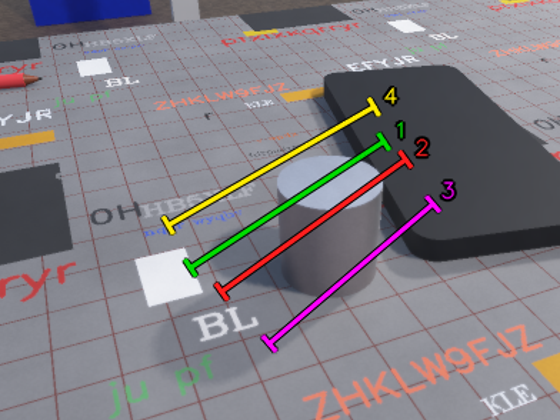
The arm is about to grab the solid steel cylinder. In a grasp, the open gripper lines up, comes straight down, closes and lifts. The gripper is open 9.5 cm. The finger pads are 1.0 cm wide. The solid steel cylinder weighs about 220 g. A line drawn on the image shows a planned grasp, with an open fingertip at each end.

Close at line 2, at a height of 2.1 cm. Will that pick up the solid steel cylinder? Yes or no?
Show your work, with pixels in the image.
Open fingertips: (221, 291) and (405, 159)
Way in: clear.
The fingers overlap it by 1.3 cm from their tips.
Width at the pads: 3.2 cm
Once gripped, the pads press on it head-on.
Weight: about 220 g
Center of mass: (329, 225), 0.1 cm horizontally from the middle of where it's gripped
The pads can hold that.
Answer: Yes
